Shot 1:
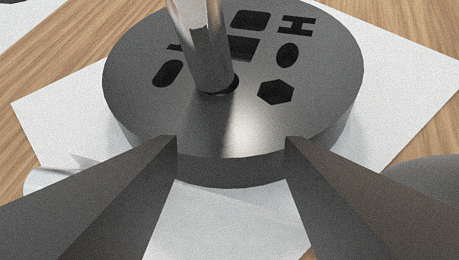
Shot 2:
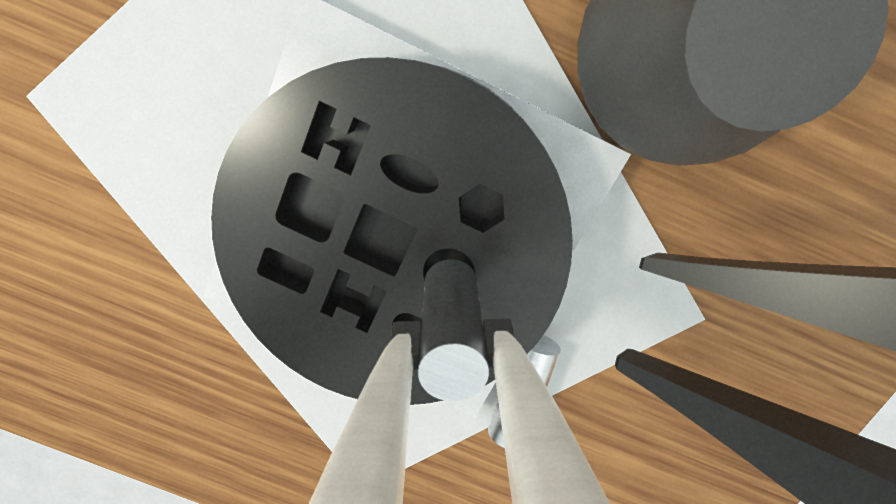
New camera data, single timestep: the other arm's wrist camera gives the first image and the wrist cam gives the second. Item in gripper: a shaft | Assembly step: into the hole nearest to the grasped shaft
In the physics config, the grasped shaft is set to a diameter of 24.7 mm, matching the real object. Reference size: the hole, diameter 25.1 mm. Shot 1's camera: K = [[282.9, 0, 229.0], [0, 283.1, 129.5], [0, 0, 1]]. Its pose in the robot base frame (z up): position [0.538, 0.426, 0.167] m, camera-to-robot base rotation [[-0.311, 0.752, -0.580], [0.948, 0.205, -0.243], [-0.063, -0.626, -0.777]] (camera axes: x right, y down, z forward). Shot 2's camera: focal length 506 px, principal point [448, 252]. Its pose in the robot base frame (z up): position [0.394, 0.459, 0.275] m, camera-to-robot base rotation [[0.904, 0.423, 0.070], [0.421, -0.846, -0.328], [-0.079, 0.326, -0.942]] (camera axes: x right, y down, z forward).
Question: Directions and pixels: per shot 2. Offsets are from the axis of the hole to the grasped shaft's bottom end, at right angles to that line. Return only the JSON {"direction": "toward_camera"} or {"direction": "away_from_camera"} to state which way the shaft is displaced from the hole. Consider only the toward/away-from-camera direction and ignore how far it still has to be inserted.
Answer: {"direction": "away_from_camera"}

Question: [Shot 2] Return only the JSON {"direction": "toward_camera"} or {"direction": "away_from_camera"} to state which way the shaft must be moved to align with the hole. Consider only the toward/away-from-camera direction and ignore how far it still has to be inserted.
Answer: {"direction": "toward_camera"}

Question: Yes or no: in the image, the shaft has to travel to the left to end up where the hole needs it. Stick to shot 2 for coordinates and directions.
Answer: Yes

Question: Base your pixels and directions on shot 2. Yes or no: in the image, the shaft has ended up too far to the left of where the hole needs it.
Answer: No

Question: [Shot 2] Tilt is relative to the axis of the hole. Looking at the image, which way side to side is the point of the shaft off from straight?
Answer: Left

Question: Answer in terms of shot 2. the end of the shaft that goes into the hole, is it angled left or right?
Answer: left

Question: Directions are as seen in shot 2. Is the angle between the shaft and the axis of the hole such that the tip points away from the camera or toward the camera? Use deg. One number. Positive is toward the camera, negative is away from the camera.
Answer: +4.4

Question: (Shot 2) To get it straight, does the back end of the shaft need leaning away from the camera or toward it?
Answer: Toward the camera
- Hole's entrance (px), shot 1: [219, 81]
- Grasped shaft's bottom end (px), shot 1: [214, 76]
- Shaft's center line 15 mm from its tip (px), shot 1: [208, 58]
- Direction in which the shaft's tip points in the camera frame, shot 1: [0.15, 0.54, 0.83]
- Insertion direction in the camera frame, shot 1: [0.06, 0.63, 0.78]
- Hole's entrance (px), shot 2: [448, 273]
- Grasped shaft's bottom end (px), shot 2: [450, 283]
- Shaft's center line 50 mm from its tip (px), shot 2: [452, 344]
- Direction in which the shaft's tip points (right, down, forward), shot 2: [-0.01, -0.41, 0.91]
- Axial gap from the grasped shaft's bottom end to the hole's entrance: 6 mm
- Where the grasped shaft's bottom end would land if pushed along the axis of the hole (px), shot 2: [451, 278]
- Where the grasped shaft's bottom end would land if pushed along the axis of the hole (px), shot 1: [214, 83]

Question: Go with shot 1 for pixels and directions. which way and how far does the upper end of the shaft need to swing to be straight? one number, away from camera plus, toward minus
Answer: +5.1°

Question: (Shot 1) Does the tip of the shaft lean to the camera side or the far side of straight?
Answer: It leans to the far side, by 5.1°.
